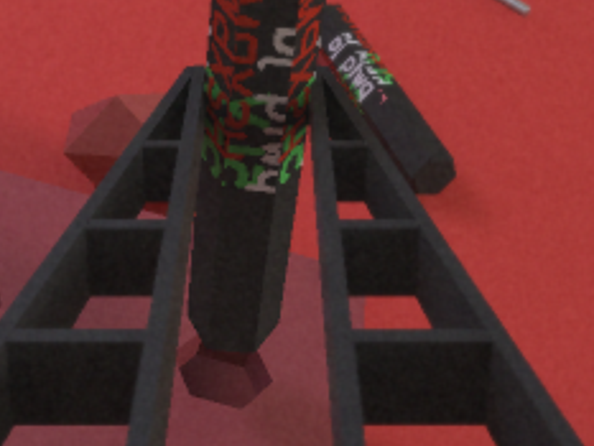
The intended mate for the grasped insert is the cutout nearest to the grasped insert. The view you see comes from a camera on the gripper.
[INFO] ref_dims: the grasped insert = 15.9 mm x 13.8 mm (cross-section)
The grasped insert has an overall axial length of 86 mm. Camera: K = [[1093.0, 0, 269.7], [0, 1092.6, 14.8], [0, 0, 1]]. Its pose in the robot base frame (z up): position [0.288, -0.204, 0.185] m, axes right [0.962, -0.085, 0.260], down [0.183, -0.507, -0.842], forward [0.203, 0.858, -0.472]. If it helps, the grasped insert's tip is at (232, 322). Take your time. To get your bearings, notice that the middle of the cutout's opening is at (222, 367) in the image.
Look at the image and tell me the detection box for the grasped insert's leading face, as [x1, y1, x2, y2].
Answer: [194, 294, 270, 352]
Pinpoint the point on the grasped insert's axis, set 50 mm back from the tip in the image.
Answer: (258, 92)
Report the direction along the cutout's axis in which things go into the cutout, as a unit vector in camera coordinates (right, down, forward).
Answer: [-0.26, 0.84, 0.47]
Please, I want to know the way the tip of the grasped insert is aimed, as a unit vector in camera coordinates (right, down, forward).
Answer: [-0.09, 0.83, 0.55]
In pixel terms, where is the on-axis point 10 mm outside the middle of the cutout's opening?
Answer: (236, 327)
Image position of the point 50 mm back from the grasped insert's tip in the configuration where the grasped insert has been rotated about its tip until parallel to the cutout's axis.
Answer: (313, 86)
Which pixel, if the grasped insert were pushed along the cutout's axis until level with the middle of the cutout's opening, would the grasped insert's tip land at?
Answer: (218, 364)
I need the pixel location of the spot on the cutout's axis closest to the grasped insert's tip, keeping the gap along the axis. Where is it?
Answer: (237, 325)
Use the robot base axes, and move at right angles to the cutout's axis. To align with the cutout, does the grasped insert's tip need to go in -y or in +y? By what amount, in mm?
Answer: -y, 0.5 mm
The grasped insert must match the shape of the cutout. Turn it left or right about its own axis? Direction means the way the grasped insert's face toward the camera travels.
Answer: left
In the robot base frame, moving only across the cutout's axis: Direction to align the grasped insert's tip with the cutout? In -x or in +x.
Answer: +x
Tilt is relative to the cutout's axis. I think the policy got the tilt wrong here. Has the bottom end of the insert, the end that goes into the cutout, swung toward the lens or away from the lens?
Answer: away
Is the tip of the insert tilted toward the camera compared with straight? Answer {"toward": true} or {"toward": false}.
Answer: {"toward": false}
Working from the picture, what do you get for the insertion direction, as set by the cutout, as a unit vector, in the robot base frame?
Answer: [0.00, 0.00, -1.00]
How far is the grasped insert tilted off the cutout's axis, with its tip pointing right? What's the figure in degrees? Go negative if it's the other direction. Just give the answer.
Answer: +8
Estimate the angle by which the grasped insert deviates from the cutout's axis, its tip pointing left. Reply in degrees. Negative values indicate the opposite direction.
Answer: -8
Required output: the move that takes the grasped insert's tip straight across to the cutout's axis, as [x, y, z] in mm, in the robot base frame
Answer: [0.8, -0.5, 0.0]
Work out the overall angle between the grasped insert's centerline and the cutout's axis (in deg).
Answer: 11 degrees
